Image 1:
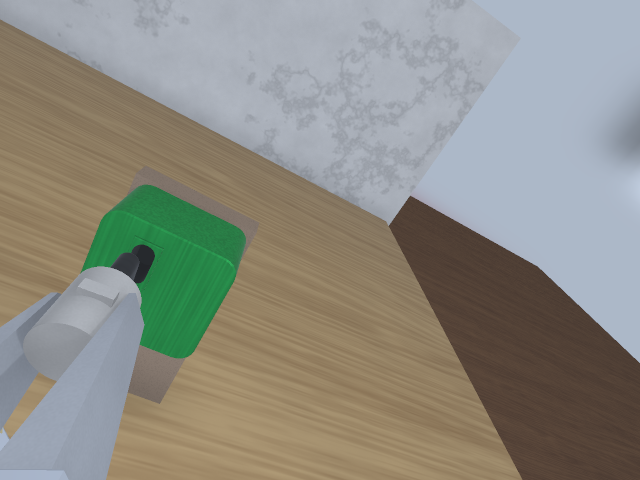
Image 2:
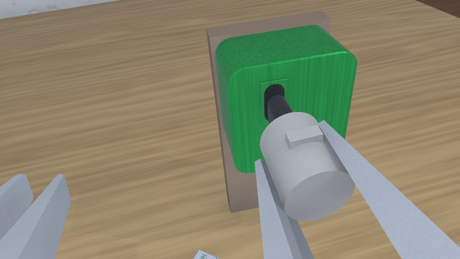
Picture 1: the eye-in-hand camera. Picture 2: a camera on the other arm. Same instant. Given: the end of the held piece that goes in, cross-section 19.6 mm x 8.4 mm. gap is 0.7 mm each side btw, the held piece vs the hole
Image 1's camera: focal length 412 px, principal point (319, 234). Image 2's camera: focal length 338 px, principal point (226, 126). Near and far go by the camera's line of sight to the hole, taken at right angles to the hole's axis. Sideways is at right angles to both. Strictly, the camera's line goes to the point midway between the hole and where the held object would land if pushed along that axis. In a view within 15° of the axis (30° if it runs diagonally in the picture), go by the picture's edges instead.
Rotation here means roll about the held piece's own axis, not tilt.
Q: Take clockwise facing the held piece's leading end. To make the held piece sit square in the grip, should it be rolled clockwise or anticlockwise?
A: clockwise
